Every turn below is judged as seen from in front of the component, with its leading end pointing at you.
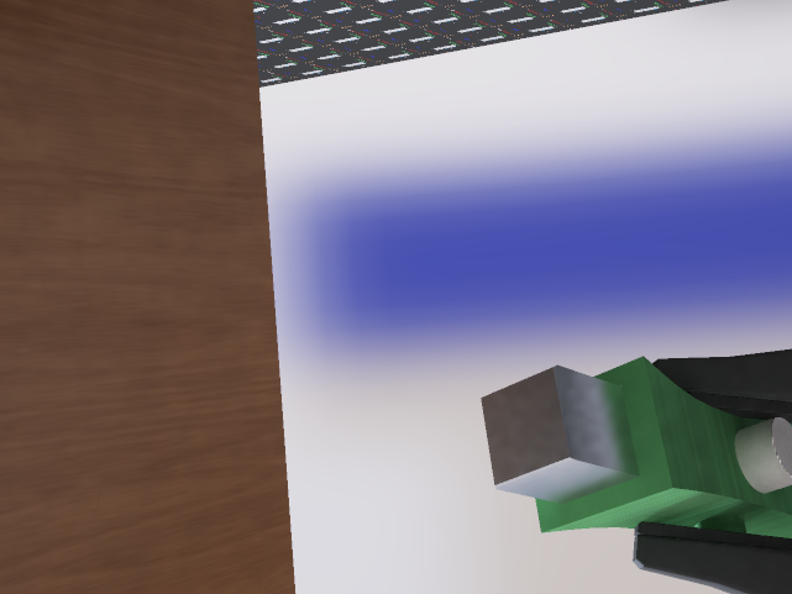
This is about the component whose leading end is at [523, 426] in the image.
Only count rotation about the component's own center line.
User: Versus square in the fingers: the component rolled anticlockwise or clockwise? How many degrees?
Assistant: Anticlockwise, 18°
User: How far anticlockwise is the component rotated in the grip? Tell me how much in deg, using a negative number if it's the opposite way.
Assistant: 18
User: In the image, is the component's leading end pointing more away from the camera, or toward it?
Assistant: Toward
